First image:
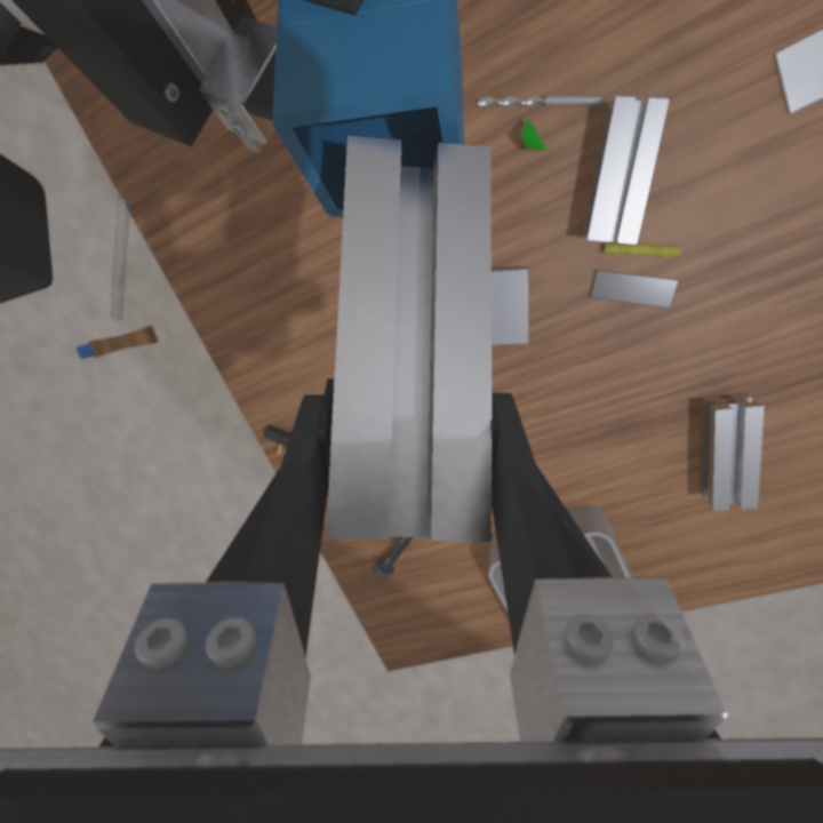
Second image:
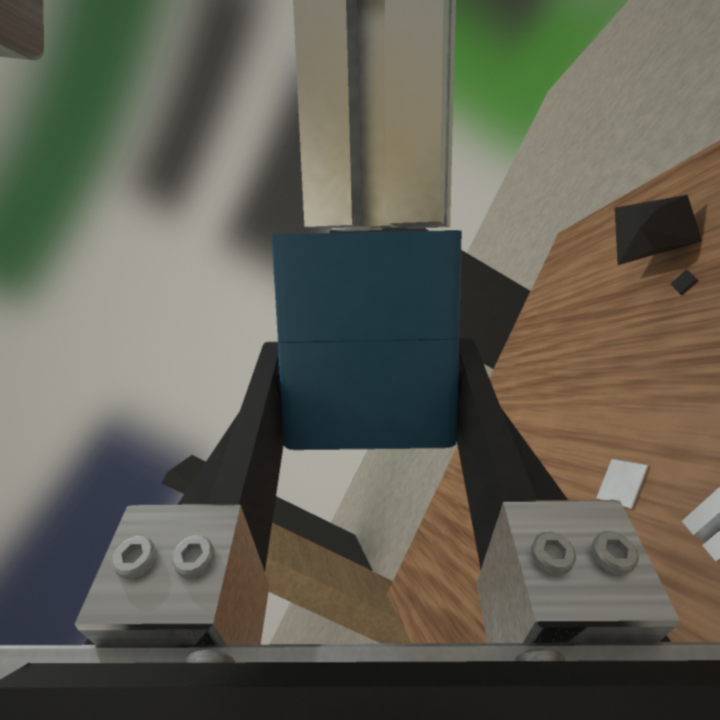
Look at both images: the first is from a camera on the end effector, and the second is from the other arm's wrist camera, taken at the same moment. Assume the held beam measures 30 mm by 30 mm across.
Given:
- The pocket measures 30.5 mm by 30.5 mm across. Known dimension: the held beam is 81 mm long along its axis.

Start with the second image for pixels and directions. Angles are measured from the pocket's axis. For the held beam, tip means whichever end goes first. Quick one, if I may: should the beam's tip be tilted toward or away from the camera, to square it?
Toward

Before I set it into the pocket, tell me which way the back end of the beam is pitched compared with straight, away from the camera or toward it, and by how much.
Toward the camera by 2°

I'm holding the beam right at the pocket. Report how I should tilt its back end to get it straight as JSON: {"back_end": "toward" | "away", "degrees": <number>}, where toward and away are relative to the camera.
{"back_end": "away", "degrees": 2}

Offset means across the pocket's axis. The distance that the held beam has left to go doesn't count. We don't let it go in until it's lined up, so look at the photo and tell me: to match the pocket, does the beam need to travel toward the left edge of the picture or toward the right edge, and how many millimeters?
Toward the left edge, 4 mm

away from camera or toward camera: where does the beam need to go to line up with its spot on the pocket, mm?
toward camera, 7 mm

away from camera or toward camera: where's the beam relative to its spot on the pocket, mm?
away from camera, 7 mm
